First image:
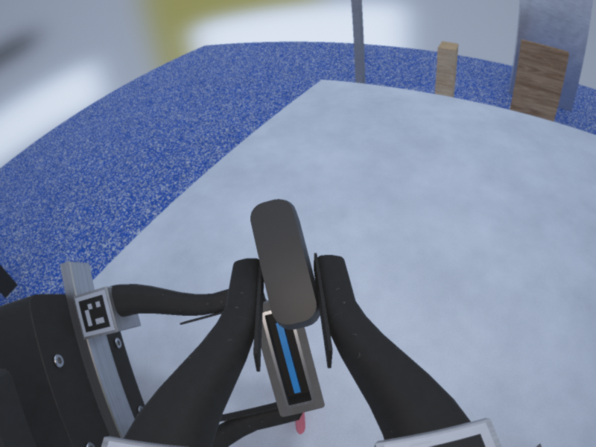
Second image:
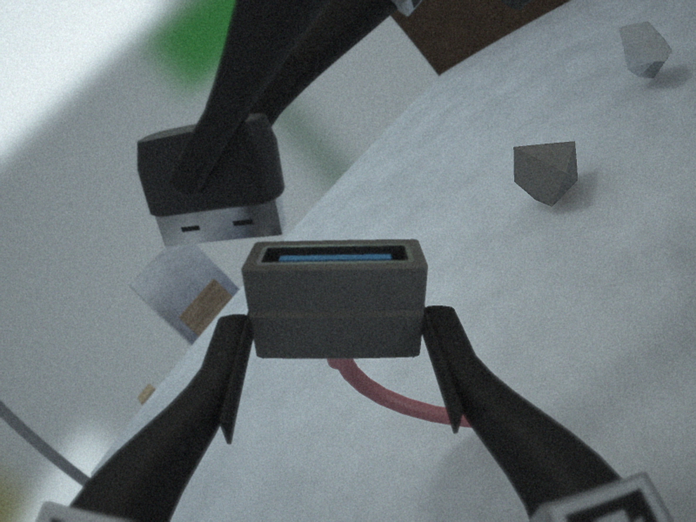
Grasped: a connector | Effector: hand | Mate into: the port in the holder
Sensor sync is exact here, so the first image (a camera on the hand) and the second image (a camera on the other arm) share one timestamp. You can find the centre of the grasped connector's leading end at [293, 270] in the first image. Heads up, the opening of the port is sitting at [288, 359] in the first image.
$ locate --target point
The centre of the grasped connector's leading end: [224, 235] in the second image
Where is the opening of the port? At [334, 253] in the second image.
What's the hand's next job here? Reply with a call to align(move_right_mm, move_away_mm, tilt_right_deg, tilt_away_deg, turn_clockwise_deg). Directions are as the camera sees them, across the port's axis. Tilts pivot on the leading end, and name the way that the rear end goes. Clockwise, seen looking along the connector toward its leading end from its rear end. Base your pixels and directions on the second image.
align(24.3, -13.9, 5, 4, 0)

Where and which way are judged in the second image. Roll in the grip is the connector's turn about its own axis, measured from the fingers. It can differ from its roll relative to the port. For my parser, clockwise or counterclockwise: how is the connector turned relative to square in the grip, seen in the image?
counterclockwise

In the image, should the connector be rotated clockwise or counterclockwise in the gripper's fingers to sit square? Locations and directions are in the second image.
clockwise

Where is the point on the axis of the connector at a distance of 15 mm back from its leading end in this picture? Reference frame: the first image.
[287, 265]

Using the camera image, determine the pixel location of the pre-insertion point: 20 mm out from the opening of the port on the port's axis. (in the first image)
[287, 376]

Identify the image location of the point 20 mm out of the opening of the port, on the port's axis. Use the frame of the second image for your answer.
[331, 160]

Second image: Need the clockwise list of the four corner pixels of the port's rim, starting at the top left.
[267, 247], [404, 245], [408, 260], [260, 262]

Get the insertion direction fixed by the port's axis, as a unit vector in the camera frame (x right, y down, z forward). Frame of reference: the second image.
[0.02, 0.90, 0.44]

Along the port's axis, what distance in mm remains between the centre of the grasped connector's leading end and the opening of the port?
1.5 mm

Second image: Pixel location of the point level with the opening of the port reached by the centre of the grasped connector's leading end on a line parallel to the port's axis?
[225, 240]

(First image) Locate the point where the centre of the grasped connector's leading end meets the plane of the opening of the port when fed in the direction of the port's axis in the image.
[293, 270]

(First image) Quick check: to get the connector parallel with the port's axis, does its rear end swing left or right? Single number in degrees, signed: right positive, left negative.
+6

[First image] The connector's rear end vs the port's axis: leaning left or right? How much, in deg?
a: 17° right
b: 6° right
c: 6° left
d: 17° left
c
